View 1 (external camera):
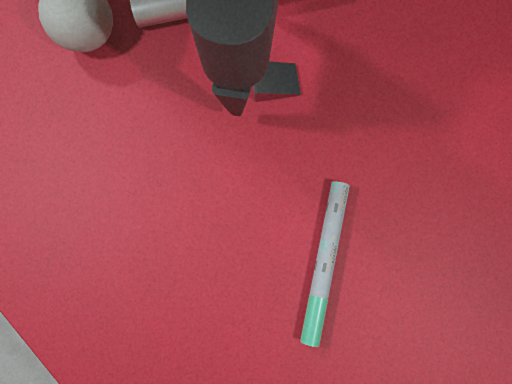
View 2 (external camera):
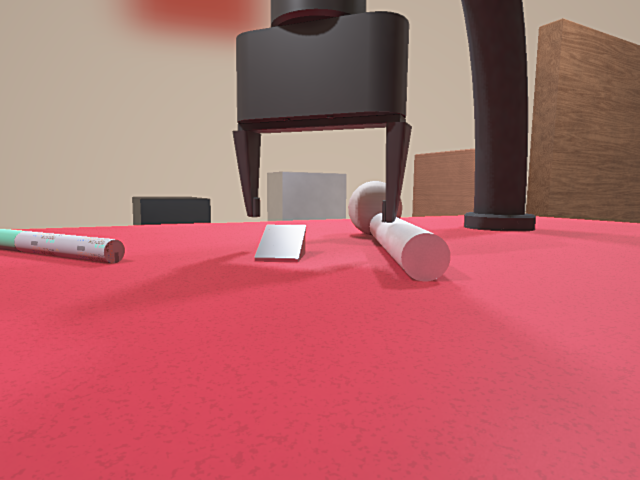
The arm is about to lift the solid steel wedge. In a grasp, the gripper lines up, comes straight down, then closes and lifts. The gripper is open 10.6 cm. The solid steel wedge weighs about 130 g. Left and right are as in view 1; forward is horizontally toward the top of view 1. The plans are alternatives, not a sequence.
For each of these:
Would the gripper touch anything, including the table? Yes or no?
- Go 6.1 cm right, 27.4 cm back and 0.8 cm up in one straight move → No
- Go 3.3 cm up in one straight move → No
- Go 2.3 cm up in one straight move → No
